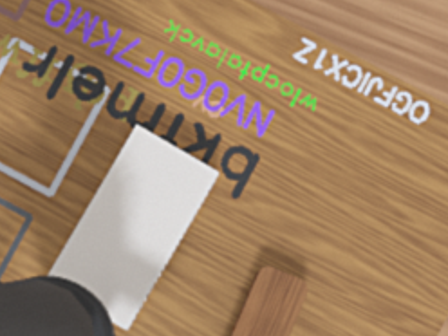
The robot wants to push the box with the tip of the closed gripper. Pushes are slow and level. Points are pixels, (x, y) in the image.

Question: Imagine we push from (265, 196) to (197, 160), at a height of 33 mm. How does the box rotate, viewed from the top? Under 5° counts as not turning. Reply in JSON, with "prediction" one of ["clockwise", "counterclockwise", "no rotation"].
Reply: {"prediction": "counterclockwise"}
